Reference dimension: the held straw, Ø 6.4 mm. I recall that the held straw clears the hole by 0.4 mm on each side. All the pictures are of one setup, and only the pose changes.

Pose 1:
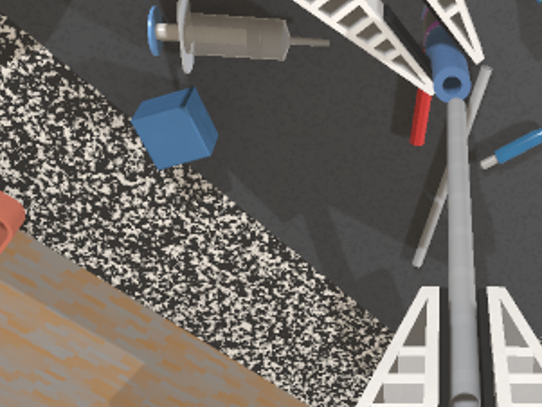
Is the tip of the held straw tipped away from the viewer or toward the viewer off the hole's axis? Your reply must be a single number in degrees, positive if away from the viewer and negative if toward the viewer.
0

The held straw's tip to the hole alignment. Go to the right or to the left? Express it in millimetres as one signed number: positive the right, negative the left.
-0.5
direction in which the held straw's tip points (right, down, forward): [0.00, -0.56, 0.83]

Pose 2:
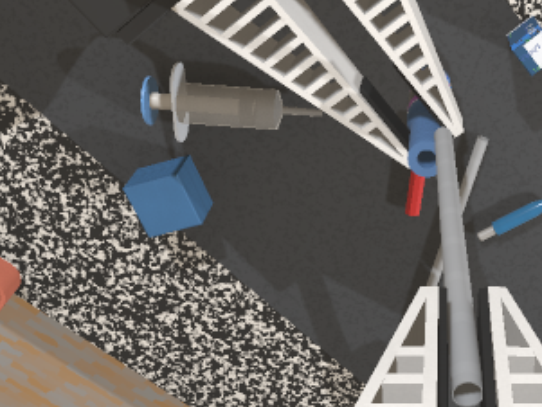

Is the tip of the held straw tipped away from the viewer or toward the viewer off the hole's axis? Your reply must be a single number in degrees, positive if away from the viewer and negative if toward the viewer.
0

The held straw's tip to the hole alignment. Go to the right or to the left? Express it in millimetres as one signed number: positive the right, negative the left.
-5.6
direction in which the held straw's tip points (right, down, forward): [-0.04, -0.48, 0.88]

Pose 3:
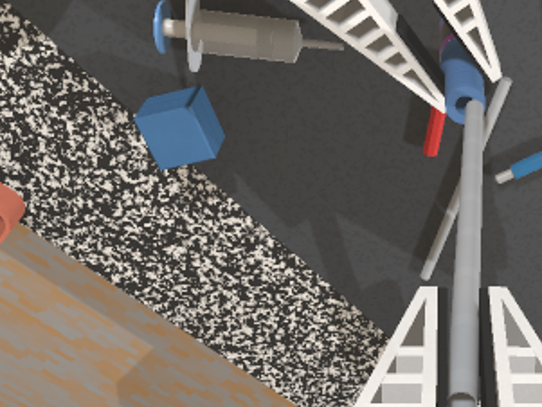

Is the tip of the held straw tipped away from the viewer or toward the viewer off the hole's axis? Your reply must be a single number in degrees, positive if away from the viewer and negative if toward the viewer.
0

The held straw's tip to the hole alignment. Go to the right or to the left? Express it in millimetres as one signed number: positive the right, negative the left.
-3.1
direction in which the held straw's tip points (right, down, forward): [0.05, -0.55, 0.83]

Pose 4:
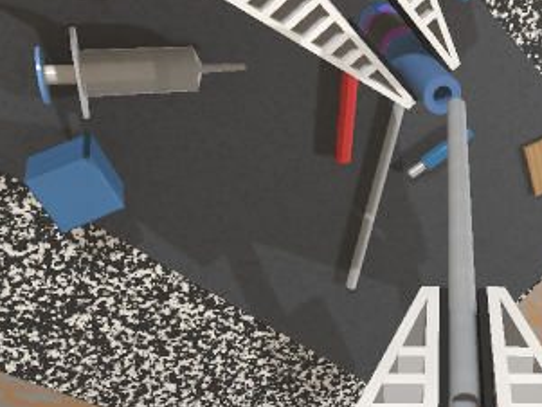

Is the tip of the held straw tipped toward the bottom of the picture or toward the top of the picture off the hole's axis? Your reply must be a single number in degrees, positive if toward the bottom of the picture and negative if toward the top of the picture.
-1

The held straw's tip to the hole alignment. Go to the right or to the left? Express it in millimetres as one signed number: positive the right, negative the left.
-2.4
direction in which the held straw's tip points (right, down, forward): [0.00, -0.56, 0.83]

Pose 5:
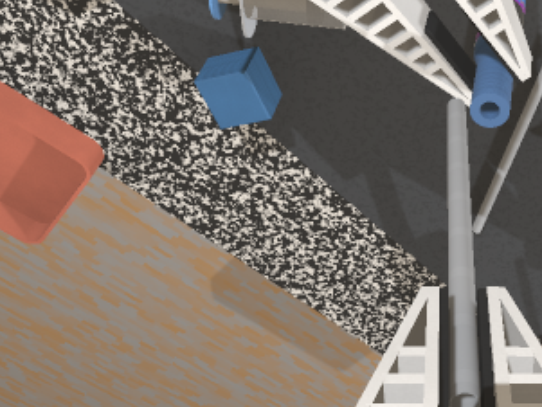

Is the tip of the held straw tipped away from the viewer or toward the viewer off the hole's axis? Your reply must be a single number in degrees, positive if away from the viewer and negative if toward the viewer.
9

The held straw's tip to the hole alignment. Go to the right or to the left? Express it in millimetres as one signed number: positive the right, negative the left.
11.7
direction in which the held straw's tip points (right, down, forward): [0.00, -0.56, 0.83]

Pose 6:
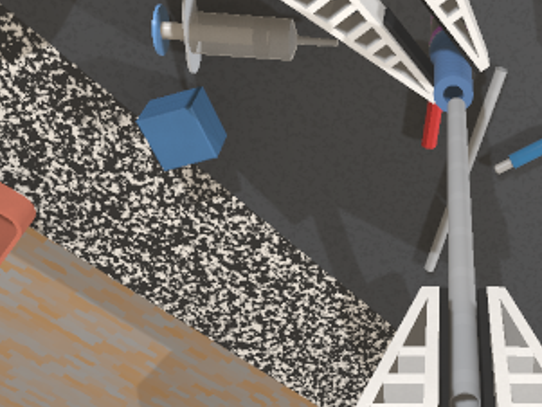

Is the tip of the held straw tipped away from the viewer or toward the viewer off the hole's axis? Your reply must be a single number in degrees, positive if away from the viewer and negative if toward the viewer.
0

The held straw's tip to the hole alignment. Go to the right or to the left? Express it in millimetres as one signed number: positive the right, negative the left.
-1.0
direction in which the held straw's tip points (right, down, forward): [0.00, -0.56, 0.83]

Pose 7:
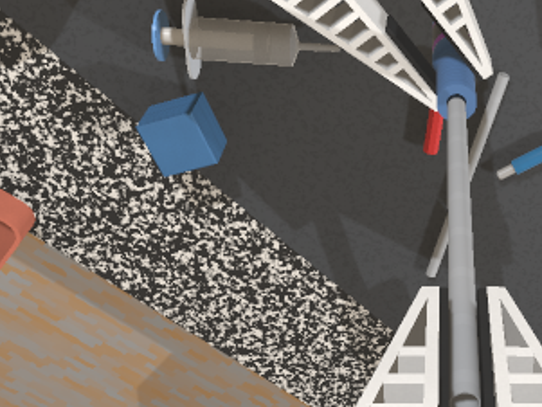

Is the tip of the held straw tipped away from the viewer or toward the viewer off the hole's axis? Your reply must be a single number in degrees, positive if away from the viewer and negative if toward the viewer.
0

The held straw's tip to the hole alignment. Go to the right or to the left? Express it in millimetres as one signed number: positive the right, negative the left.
0.0
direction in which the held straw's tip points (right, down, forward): [0.00, -0.56, 0.83]

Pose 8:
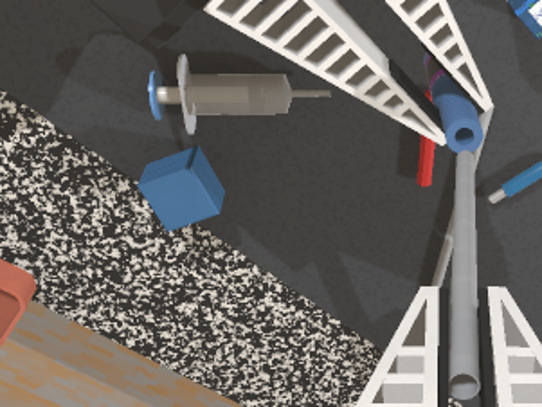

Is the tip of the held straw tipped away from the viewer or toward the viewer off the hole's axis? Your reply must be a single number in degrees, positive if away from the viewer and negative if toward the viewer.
9

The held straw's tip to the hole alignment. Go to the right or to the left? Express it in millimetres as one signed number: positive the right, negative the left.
1.8
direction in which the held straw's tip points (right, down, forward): [0.03, -0.41, 0.91]
